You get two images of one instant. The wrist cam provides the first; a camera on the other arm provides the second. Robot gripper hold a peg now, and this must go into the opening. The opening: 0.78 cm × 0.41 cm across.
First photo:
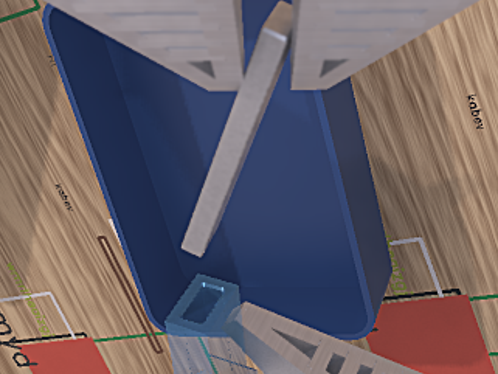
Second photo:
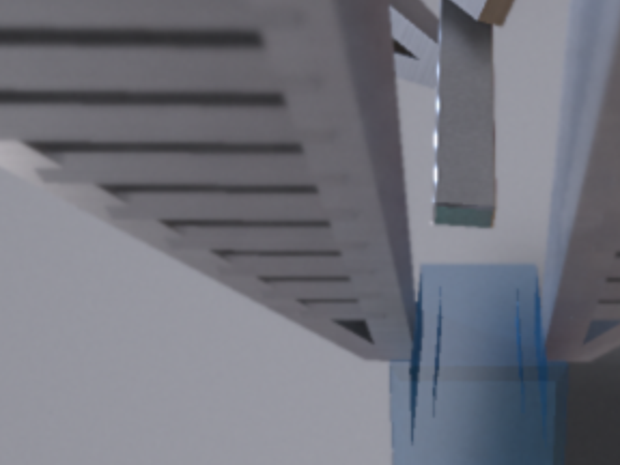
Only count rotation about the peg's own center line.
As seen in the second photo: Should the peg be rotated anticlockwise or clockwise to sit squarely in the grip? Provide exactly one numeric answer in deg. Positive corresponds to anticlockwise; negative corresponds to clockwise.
-20
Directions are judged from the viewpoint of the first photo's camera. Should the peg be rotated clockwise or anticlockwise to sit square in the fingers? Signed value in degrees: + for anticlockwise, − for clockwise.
20
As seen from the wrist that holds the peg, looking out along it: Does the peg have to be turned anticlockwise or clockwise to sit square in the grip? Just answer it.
Anticlockwise
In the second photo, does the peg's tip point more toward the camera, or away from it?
Toward
